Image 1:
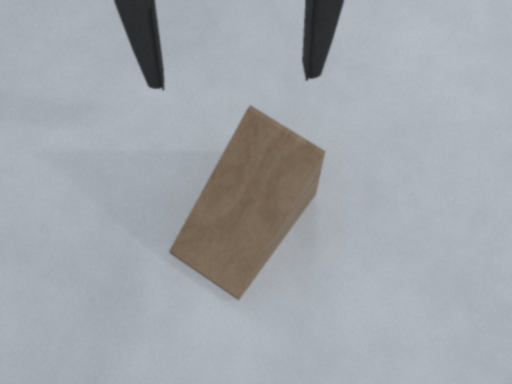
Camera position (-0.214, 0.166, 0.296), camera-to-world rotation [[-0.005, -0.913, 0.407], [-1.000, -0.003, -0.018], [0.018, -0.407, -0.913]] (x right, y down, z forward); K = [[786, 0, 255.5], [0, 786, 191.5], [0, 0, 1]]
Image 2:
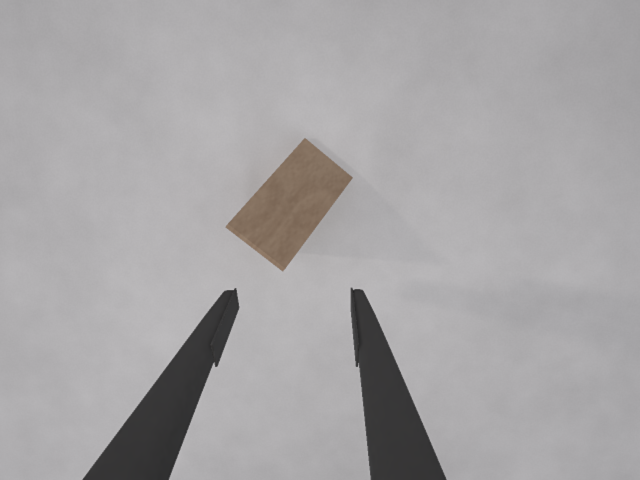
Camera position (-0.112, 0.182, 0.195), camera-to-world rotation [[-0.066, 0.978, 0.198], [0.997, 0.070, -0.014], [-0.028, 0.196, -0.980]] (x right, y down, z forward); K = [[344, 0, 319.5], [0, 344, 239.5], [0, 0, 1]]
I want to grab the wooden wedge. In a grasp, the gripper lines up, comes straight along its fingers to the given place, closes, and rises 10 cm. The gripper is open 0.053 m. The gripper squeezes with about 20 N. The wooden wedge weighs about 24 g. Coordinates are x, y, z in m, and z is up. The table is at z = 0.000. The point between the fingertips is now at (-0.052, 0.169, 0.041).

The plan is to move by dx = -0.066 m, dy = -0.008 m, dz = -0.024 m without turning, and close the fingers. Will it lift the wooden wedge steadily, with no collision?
No

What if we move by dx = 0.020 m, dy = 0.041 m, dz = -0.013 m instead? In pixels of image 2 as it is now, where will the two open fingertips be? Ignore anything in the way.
(322, 330) and (425, 329)

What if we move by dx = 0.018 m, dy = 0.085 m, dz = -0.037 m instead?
(397, 314) and (489, 314)

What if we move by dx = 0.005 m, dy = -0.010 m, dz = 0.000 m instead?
(217, 306) and (329, 306)
